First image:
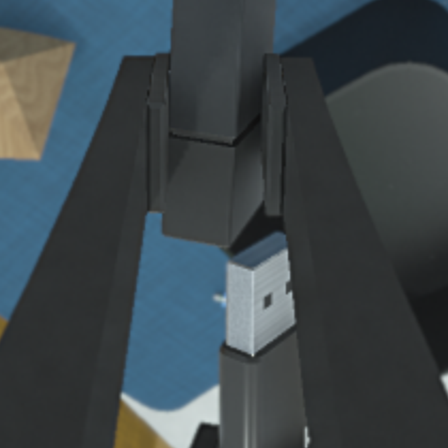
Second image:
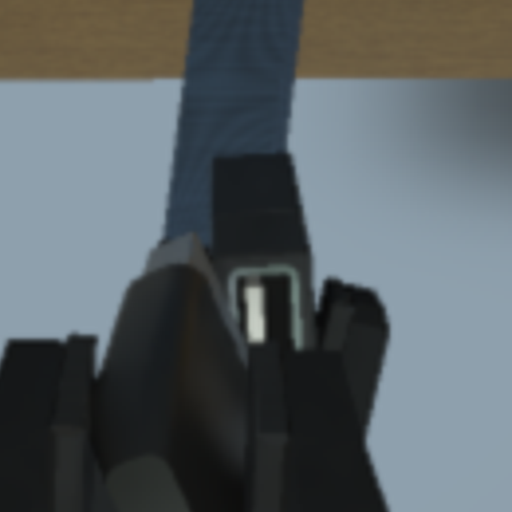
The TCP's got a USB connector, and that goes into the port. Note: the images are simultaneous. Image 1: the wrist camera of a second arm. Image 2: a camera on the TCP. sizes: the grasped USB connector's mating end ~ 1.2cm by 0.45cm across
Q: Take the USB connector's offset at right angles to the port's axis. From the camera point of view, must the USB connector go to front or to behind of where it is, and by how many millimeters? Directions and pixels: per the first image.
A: To front, 4.3 mm
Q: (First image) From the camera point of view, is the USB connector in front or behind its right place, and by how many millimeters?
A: Behind, 4.3 mm
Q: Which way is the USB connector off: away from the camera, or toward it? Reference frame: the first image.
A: away
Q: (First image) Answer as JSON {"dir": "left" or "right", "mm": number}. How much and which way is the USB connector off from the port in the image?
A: {"dir": "right", "mm": 7.1}
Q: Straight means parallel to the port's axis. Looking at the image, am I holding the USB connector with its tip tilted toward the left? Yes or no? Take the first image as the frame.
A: Yes
